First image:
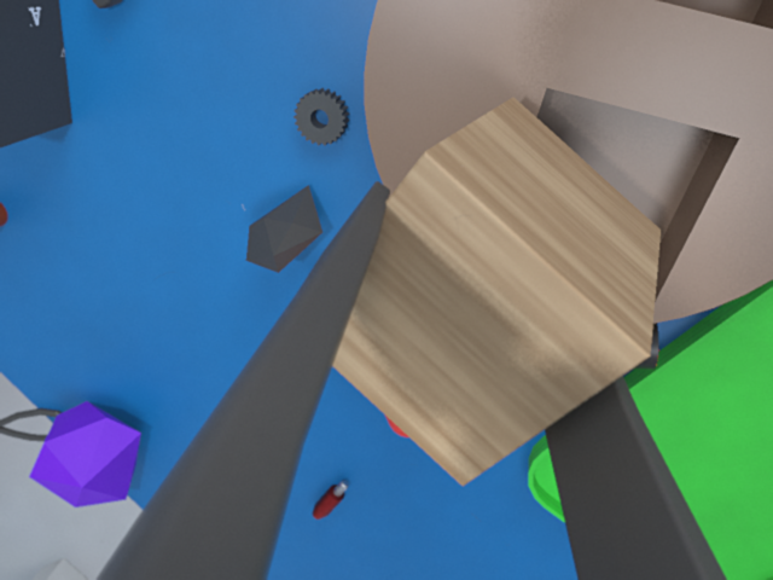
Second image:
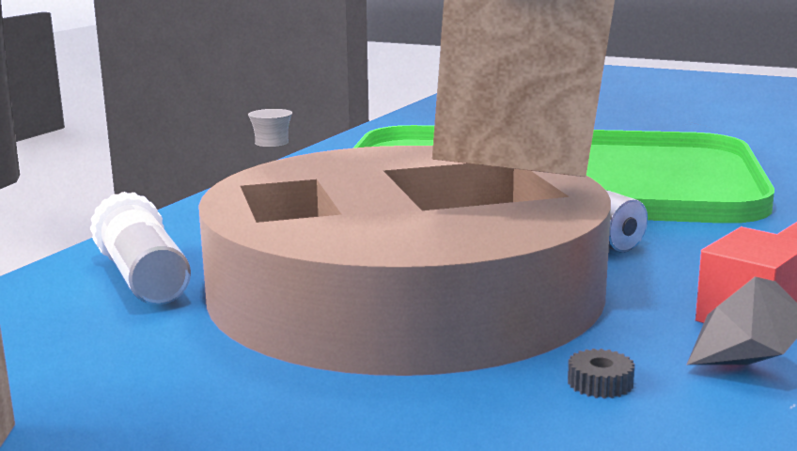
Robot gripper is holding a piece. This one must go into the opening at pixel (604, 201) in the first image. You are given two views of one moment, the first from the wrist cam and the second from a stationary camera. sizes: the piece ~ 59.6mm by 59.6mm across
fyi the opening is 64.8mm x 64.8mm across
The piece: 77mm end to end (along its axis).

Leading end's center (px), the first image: (520, 229)
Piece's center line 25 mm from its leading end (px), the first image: (502, 256)
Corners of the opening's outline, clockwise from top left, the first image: (546, 87), (739, 138), (655, 302), (490, 255)
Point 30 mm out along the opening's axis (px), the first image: (614, 234)
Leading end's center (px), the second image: (512, 136)
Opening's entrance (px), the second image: (471, 183)
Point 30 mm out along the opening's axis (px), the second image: (472, 116)
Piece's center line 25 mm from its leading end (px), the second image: (519, 79)
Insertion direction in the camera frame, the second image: [0.02, 0.95, 0.32]
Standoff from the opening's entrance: 26.7 mm
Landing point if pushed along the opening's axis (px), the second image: (511, 198)
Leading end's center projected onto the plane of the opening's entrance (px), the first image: (521, 201)

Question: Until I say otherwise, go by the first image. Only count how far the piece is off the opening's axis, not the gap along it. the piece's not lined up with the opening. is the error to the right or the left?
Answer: to the left

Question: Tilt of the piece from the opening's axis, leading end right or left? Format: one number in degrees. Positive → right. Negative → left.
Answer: +11.0

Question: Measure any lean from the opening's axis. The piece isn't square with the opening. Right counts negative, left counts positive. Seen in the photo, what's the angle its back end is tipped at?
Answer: 11.0°

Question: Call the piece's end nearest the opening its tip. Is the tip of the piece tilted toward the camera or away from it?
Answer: away

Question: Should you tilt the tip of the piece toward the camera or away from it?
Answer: toward

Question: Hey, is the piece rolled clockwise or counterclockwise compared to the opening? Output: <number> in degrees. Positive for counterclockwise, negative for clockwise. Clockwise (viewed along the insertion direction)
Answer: -23.7

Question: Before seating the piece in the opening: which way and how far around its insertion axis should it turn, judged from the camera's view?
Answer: counterclockwise 23.7°

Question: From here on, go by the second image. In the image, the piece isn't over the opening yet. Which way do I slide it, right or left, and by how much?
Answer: Left, 17.1 mm

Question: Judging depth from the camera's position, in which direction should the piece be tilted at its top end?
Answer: Away from the camera's position

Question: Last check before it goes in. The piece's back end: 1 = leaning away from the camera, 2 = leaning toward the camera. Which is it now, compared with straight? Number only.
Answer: 2

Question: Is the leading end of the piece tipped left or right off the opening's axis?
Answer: Left

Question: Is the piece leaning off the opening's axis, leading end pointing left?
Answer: Yes
